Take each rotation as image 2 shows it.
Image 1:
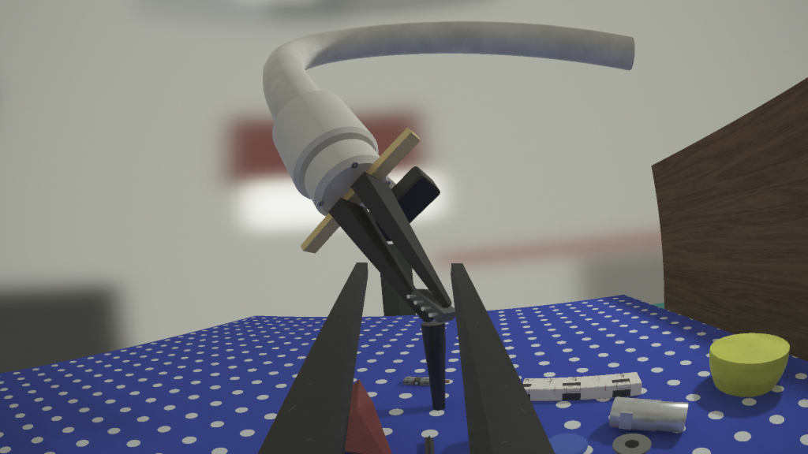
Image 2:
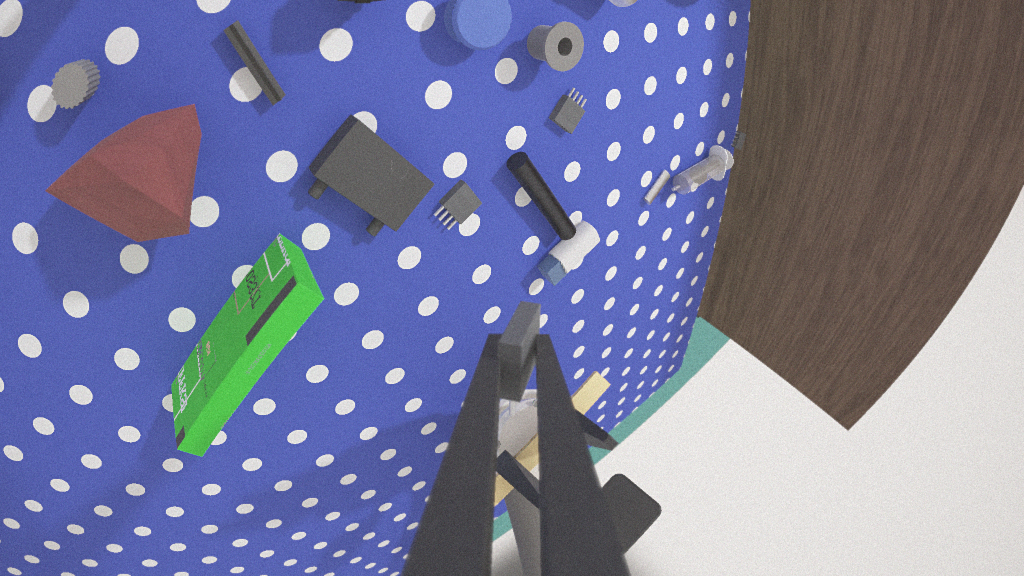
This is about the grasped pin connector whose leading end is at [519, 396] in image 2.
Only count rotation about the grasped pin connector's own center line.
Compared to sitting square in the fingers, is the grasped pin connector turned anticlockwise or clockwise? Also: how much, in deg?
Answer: clockwise, 15°
